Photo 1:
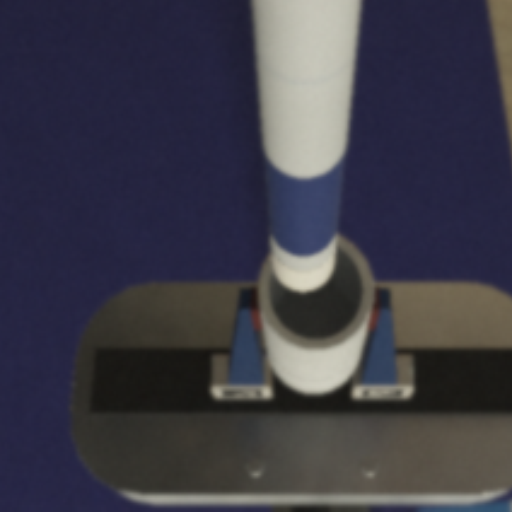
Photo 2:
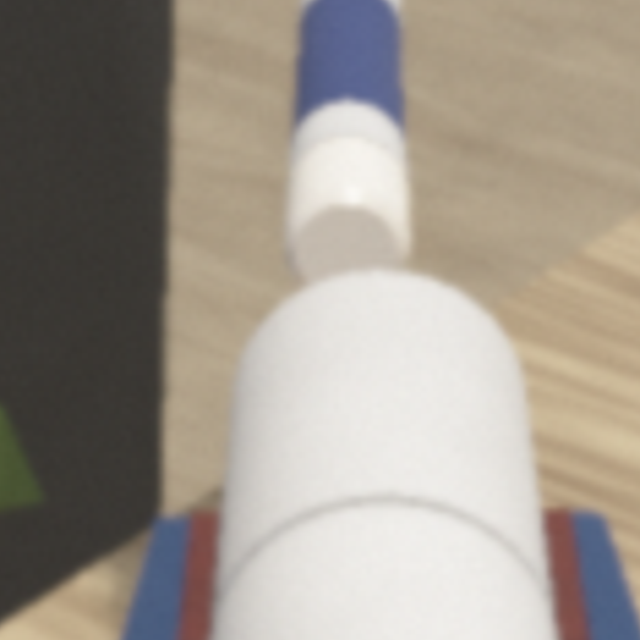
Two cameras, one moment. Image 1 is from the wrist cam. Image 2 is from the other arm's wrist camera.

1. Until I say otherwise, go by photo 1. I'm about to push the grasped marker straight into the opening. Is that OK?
Yes. It's lined up and straight, so push it straight in.
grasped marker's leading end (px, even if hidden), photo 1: (303, 259)
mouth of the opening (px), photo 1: (315, 289)
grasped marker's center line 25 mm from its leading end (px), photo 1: (303, 218)
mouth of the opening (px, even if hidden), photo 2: (378, 406)
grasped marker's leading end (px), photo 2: (346, 251)
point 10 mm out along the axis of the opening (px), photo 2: (377, 352)
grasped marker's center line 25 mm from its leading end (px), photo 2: (348, 152)
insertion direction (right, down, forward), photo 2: [0.01, 0.51, -0.86]
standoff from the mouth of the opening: 28.5 mm
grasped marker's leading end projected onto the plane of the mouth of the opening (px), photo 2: (346, 394)
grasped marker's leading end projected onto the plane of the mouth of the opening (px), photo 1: (303, 294)
